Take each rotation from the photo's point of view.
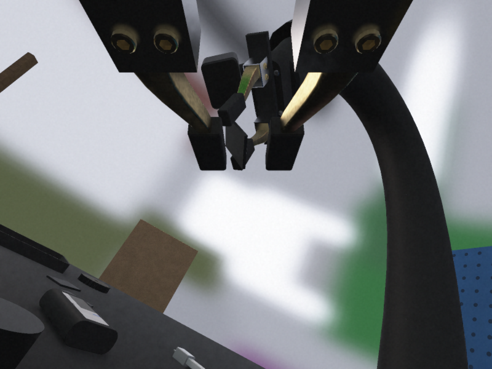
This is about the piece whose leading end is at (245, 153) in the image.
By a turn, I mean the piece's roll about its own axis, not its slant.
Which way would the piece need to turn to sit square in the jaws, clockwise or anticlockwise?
Anticlockwise
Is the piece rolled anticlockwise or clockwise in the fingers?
Clockwise
